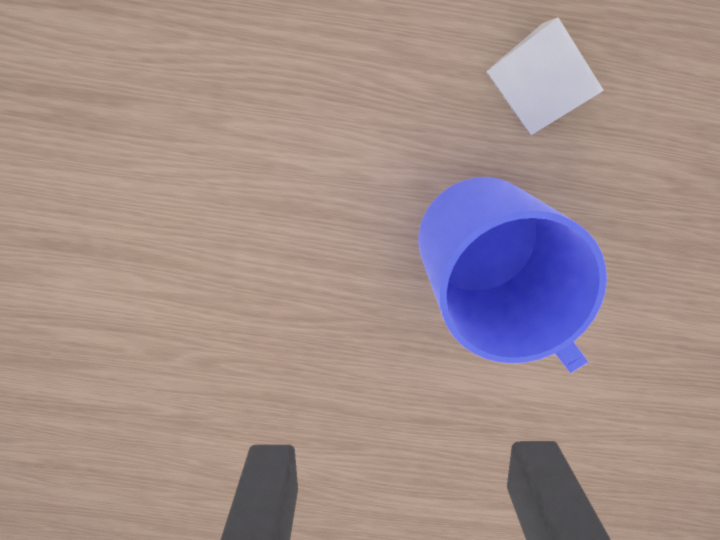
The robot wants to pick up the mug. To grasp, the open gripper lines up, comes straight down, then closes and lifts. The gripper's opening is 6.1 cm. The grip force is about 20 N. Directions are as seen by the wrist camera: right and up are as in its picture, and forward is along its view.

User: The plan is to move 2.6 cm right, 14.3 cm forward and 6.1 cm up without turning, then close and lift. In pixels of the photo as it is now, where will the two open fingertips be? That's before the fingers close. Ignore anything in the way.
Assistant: [372, 263] and [475, 262]

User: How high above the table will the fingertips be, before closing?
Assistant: 5.4 cm

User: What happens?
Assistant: It's held firmly, and lifts cleanly.
